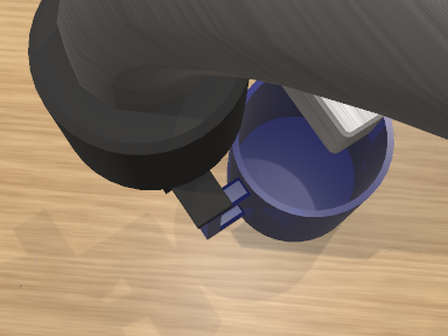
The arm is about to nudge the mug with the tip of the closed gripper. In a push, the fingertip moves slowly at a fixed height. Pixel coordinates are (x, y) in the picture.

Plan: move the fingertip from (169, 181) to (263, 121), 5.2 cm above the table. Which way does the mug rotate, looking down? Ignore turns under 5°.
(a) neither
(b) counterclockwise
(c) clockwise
c
